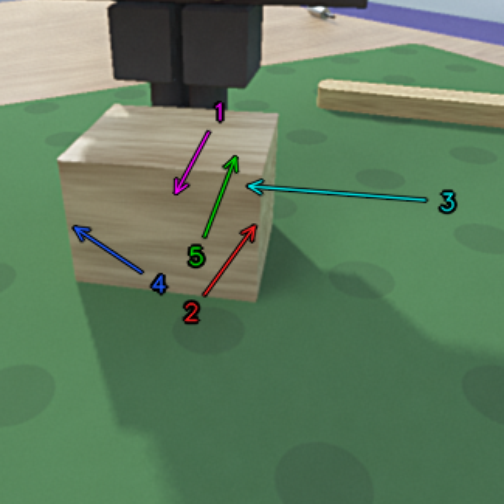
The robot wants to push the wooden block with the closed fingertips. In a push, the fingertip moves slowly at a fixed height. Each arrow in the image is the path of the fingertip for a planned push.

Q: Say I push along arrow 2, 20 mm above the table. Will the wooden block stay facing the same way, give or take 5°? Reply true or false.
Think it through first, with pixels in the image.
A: The push goes from (204, 294) to (254, 226).
In the image, it goes mostly up.
The center of mass is at (179, 195). Projected to the push's height, it's at (179, 201).
The push's line passes right of the center of mass.
Pushing up, right of the center of mass, turns it counterclockwise.
Answer: false
